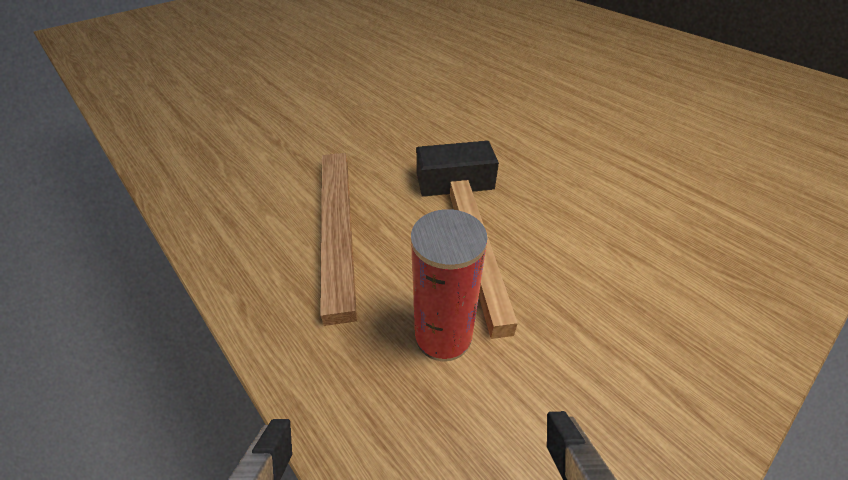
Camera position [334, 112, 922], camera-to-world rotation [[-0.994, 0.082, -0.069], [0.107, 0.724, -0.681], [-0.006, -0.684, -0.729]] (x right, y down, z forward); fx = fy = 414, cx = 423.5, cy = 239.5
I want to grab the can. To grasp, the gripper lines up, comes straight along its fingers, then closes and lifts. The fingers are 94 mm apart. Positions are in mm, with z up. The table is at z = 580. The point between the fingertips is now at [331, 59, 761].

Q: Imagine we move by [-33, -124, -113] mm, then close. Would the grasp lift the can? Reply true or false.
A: false
